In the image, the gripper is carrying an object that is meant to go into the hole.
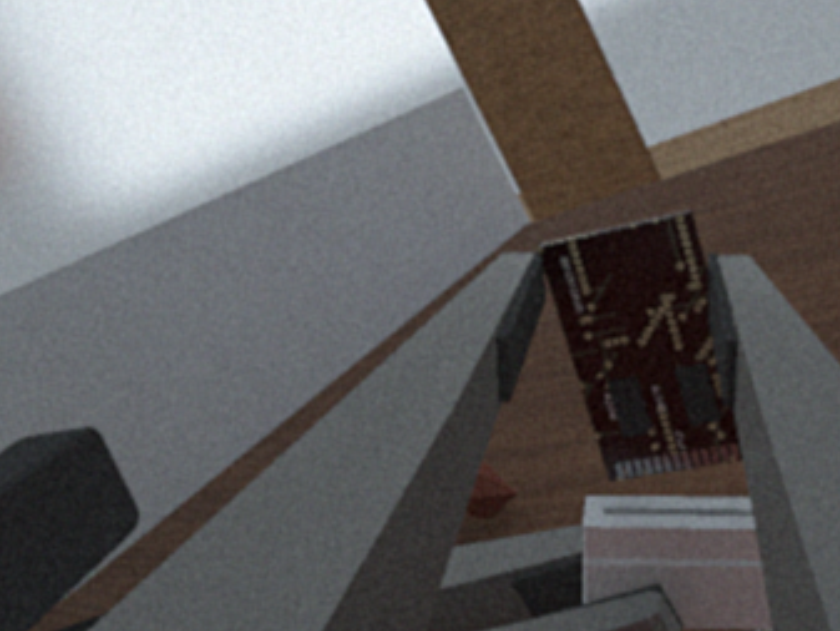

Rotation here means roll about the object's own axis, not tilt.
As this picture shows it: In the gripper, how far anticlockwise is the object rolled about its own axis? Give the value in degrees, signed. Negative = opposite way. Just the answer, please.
-7
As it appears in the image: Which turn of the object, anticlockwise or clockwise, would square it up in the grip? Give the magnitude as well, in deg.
7° anticlockwise
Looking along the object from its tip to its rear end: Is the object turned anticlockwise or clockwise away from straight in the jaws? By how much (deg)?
7° anticlockwise
